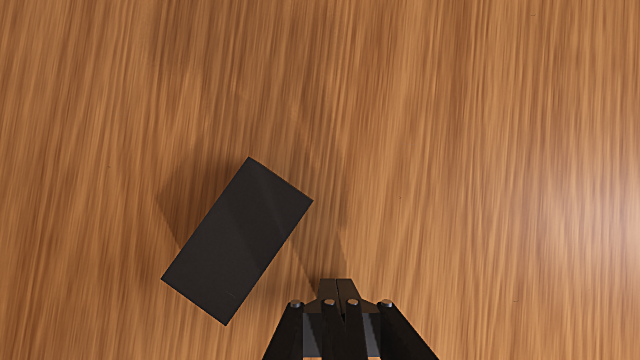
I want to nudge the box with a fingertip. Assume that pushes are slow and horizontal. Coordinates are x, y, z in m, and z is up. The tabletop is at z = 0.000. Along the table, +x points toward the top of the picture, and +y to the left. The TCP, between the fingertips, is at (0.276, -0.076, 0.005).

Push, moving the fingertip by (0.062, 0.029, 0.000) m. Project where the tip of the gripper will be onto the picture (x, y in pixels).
(286, 186)

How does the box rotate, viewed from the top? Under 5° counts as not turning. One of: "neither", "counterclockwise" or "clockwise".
counterclockwise
